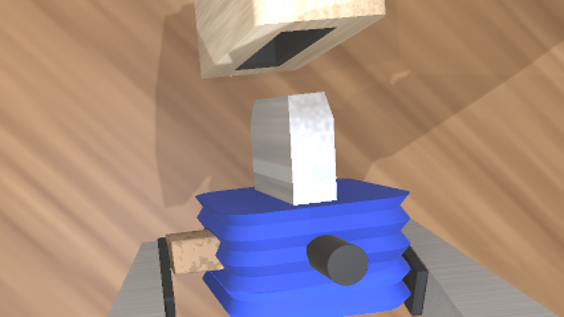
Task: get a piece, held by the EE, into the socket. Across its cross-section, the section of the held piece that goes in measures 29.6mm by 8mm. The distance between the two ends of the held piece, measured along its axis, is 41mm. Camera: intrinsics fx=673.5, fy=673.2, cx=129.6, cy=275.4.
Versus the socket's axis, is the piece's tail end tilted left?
Yes

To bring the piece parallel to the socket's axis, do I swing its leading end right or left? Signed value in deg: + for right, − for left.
-2

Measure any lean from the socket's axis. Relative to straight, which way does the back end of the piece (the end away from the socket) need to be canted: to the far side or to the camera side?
Camera side

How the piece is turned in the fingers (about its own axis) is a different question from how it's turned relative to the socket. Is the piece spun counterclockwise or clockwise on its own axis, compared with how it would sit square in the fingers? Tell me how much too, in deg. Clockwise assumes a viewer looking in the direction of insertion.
5 deg clockwise

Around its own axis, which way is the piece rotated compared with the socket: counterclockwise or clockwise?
Counterclockwise
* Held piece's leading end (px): (286, 96)
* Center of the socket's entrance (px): (280, 51)
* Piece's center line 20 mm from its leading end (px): (291, 196)
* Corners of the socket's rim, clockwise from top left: (239, 69), (284, 32), (330, 28), (276, 65)
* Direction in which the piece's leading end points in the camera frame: [-0.11, -0.97, -0.23]
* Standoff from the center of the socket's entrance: 9 mm
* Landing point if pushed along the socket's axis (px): (282, 48)
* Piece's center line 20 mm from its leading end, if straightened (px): (294, 196)
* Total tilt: 7 deg
